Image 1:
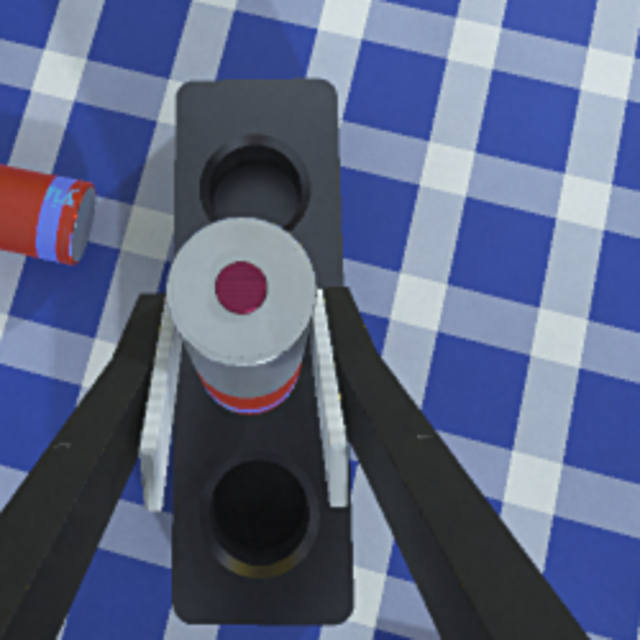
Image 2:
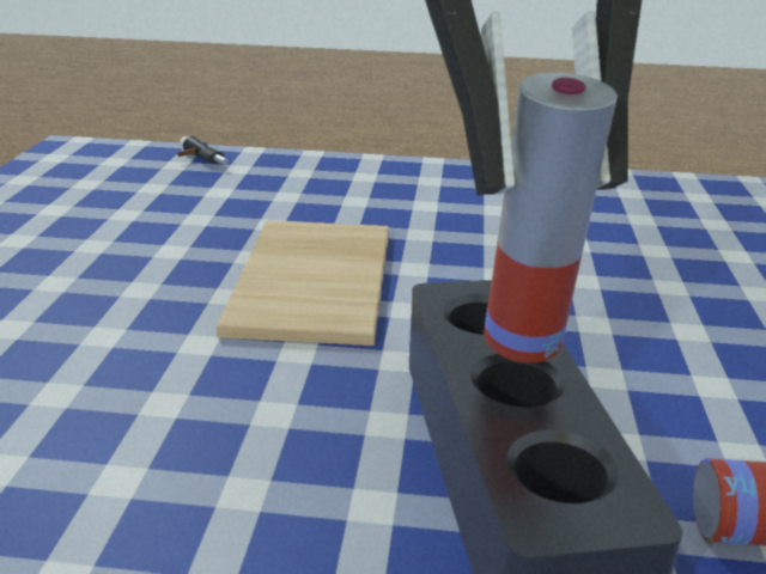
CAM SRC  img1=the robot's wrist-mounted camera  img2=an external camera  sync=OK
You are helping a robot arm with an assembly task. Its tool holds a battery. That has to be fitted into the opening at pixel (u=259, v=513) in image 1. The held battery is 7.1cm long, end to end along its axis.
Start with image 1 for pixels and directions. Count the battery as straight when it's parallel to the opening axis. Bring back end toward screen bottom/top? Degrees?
Toward screen bottom, 7.4°
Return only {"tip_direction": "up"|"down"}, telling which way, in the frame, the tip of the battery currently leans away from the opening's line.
{"tip_direction": "down"}
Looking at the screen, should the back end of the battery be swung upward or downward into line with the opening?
downward
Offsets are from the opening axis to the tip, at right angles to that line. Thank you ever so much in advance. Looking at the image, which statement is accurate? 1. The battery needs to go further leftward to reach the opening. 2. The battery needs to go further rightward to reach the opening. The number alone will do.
2
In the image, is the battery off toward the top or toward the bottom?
Top
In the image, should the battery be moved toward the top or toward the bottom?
Bottom
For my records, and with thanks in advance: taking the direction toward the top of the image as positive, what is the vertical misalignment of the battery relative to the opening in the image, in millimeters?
+31.1 mm
